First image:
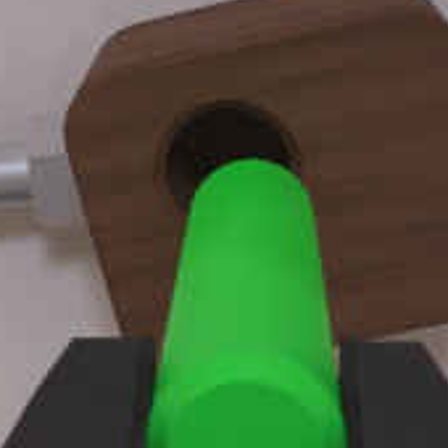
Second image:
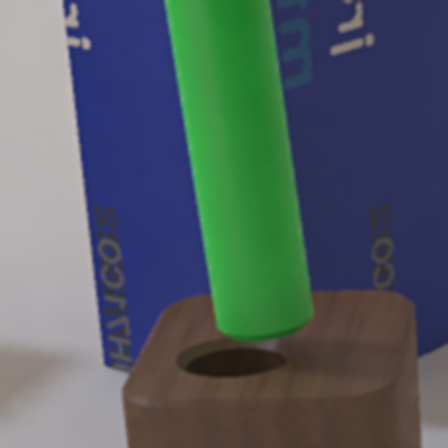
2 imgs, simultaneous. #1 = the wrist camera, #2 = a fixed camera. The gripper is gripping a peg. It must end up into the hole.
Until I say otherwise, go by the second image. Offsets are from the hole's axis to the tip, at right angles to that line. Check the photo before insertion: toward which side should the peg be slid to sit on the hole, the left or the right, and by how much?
The left, 5.5 mm

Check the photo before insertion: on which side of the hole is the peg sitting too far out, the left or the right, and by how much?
The right, 5.5 mm

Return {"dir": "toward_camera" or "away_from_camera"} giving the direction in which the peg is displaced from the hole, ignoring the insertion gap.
{"dir": "away_from_camera"}

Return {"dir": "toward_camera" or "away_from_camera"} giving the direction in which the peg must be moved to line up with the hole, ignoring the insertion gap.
{"dir": "toward_camera"}

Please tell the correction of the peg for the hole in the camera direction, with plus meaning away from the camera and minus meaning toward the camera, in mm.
-1.0 mm

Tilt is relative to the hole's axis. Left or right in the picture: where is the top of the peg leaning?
Left

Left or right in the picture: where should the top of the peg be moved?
Right

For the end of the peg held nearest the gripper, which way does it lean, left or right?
left
